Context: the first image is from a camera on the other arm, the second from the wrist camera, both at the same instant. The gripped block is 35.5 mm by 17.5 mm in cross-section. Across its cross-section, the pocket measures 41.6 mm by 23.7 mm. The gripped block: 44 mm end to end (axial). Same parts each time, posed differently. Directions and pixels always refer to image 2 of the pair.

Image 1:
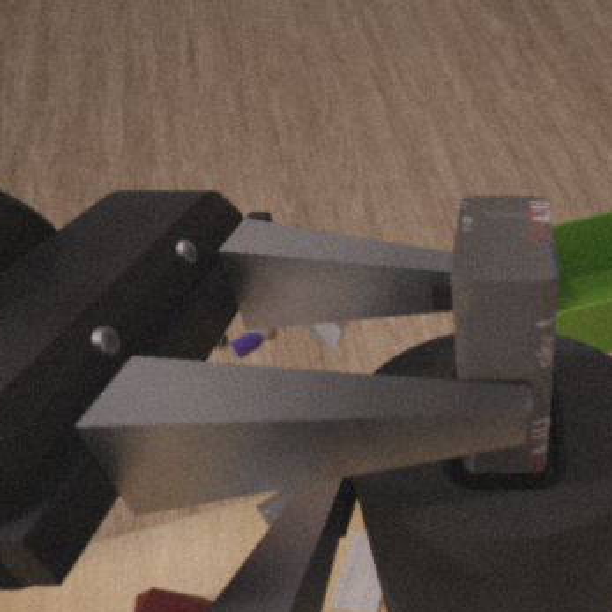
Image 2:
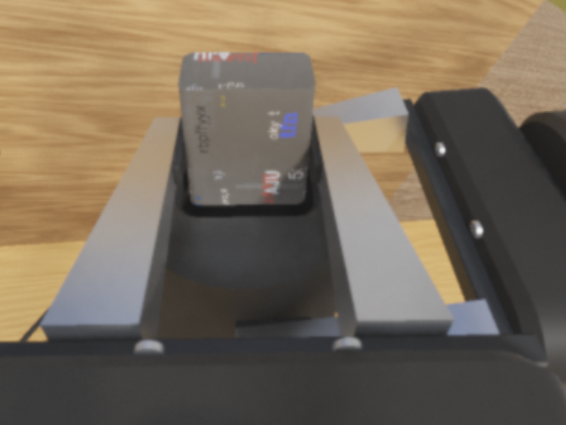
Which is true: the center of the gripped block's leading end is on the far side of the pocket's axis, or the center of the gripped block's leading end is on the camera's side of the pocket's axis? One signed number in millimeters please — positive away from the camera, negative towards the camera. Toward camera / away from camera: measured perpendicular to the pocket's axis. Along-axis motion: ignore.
0
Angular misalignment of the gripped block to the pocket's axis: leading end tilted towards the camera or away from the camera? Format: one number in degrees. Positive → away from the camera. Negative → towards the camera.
0
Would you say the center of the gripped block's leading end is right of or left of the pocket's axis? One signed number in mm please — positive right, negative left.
0
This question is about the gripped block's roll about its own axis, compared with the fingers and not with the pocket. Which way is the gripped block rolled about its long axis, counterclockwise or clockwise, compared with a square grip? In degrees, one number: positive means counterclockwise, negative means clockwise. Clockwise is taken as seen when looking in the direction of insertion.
0

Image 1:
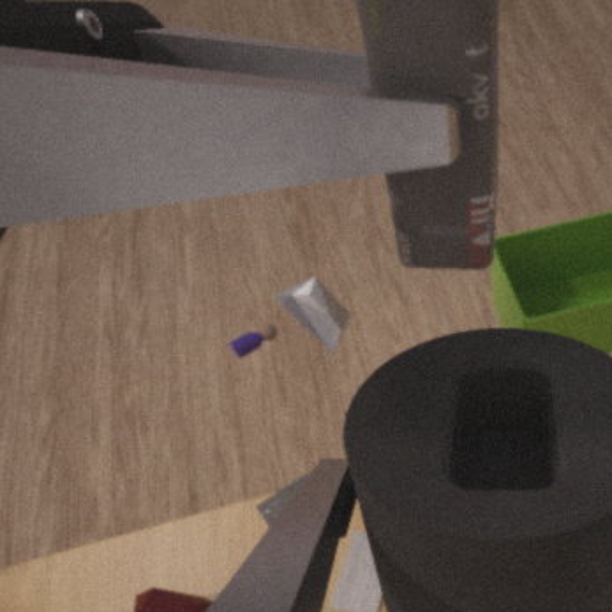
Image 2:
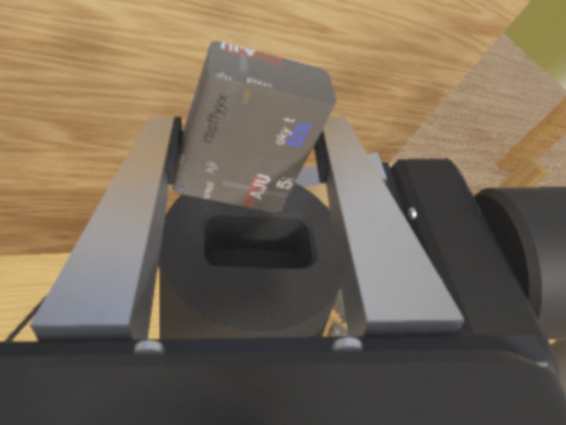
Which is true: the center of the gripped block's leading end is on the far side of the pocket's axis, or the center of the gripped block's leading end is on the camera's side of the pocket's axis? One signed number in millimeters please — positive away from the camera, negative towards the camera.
-12
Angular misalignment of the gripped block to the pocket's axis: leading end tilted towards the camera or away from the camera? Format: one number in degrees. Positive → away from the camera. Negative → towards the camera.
-2
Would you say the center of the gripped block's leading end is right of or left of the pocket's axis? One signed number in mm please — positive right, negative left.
-14
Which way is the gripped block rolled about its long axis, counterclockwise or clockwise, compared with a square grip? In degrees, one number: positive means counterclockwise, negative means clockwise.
0
